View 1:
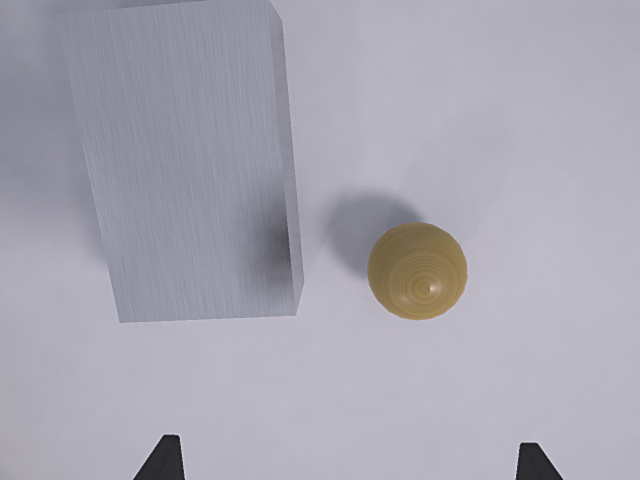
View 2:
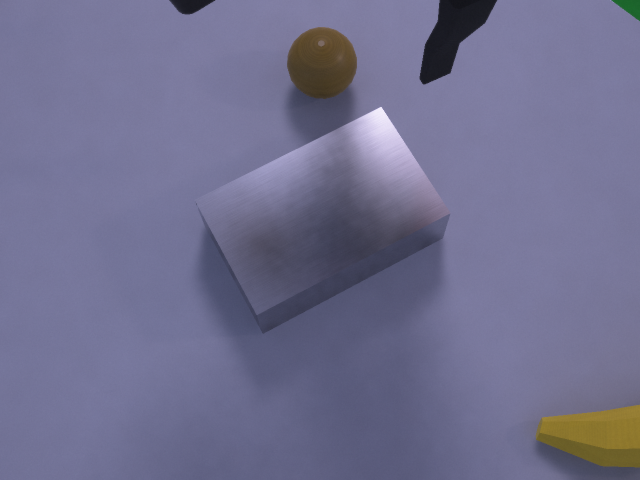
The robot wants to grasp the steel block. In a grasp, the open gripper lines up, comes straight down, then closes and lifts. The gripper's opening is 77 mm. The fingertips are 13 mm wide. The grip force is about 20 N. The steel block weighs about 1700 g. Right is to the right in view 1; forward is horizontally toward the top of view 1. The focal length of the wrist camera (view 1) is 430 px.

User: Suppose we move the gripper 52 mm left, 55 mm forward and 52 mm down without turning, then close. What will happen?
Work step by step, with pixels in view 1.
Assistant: Open fingertips: [68, 189] and [304, 187]
Their height above the table: 36 mm
Way in: clear.
Between the pads: nothing. They close 3 mm short of it.
Answer: The fingers miss it, and close on air.

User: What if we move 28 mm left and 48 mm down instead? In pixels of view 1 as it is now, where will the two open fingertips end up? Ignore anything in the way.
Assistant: [154, 351] and [377, 353]

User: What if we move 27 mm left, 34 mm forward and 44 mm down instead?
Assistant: [139, 262] and [383, 262]
